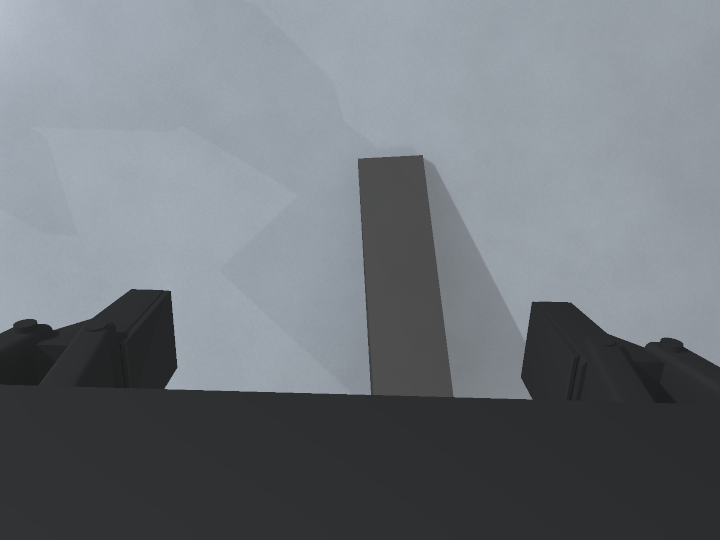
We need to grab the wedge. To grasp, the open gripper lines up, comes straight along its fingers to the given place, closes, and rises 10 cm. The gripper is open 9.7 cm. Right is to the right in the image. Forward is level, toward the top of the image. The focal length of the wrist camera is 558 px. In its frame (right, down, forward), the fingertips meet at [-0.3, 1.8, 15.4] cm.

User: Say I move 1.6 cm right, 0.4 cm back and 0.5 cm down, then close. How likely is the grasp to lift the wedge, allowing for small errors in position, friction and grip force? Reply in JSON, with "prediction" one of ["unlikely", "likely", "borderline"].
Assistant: {"prediction": "likely"}
